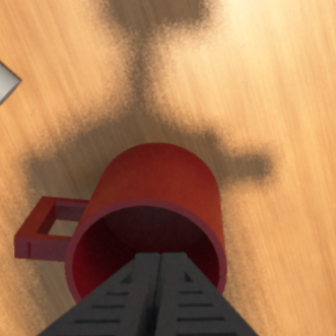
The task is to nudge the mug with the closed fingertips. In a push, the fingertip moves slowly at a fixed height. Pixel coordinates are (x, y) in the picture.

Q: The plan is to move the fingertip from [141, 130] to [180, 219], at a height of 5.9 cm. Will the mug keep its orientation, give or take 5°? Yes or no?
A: No
